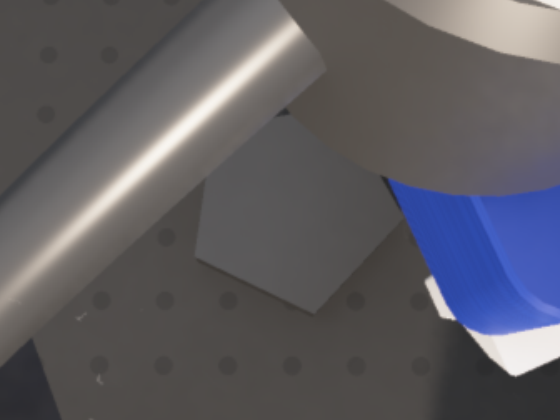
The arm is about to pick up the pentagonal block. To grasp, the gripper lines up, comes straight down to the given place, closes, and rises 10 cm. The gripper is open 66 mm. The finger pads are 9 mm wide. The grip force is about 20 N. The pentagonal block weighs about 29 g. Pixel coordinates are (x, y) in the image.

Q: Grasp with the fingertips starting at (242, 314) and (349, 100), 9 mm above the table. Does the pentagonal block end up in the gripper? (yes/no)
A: yes
